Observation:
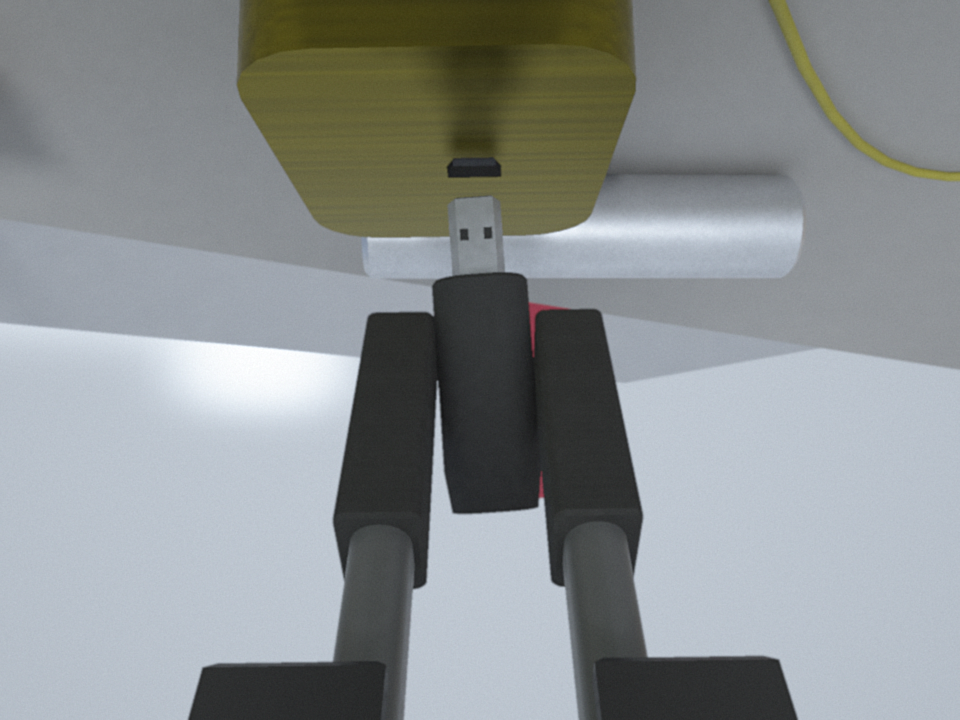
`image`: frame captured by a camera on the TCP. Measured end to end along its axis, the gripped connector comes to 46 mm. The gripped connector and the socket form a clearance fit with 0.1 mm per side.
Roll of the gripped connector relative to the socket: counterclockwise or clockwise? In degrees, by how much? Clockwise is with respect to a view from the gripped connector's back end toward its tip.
0 deg
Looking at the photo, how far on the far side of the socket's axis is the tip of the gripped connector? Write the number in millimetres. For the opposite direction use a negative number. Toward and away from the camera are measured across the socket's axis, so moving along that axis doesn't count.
+2.5
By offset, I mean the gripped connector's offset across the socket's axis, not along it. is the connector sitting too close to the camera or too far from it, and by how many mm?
too far from the camera, 2.5 mm
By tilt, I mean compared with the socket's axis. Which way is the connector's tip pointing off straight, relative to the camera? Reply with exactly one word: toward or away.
toward
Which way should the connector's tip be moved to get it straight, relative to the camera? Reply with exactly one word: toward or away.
away
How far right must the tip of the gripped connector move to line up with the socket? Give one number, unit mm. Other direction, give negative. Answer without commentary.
+0.1
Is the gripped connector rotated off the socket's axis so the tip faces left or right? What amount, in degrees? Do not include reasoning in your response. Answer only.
3 deg left
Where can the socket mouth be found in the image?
(474, 167)
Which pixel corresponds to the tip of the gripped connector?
(473, 203)
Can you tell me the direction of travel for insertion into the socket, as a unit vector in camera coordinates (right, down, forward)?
[-0.01, -0.99, 0.17]
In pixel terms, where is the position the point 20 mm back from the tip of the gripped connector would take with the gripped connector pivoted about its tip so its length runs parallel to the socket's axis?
(475, 331)
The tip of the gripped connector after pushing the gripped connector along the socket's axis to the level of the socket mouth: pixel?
(473, 174)
